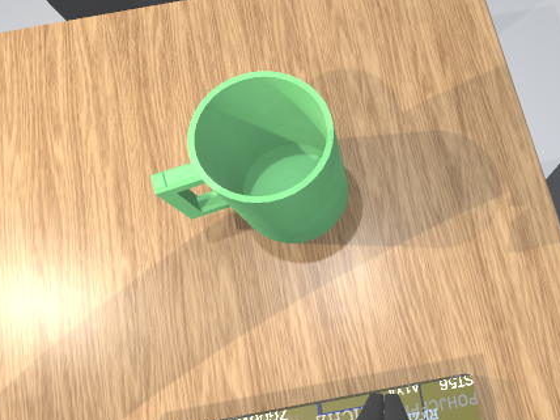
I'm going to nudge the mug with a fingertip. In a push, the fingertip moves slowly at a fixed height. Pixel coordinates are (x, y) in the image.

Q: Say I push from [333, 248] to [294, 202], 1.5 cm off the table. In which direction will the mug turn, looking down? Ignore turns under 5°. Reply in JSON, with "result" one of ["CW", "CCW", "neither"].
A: {"result": "neither"}
